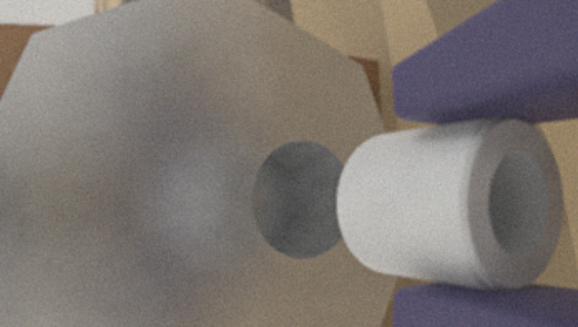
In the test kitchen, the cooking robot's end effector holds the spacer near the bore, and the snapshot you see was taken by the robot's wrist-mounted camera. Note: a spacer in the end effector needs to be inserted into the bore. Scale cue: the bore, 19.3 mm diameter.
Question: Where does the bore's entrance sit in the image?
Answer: (305, 199)

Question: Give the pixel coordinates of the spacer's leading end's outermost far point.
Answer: (441, 203)

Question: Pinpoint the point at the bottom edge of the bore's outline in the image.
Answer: (305, 258)

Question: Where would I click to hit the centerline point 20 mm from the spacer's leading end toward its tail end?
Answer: (515, 203)

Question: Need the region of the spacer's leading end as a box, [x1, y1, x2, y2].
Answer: [337, 134, 441, 273]

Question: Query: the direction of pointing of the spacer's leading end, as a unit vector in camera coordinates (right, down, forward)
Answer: [-0.32, -0.01, 0.95]

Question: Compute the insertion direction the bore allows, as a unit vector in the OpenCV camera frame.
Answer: [-0.32, -0.01, 0.95]

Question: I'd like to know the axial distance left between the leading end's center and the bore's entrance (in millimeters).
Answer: 22.2 mm

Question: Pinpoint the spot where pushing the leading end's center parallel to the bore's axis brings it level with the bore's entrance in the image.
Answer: (305, 203)

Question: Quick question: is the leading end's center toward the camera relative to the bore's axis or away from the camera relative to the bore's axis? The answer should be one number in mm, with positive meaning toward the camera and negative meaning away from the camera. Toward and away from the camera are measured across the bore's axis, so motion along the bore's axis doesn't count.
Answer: 0.0
